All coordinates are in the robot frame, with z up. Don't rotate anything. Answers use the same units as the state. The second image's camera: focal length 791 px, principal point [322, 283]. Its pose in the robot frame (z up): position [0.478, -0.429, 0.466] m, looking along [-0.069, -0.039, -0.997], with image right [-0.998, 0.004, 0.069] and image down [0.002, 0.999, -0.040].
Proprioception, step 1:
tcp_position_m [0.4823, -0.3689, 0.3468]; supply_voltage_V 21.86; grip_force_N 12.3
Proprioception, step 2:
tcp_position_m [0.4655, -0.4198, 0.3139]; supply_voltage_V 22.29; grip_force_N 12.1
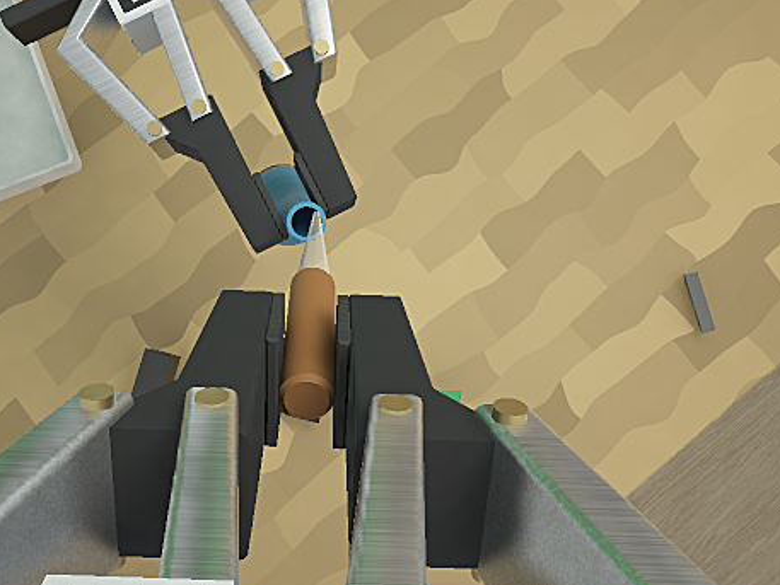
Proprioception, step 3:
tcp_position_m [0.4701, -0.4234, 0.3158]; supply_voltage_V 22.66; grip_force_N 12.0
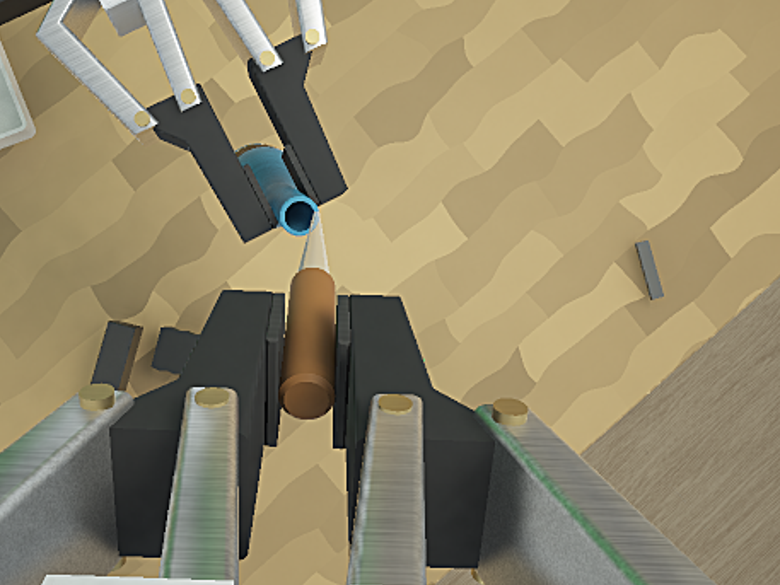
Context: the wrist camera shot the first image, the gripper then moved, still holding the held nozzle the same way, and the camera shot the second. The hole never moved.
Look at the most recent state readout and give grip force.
12.0 N
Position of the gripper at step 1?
[0.4823, -0.3689, 0.3468]
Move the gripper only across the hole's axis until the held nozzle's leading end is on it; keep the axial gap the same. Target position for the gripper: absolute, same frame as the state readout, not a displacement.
[0.4704, -0.4195, 0.3148]
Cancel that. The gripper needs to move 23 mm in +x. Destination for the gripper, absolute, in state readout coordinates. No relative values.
[0.4931, -0.4234, 0.3158]
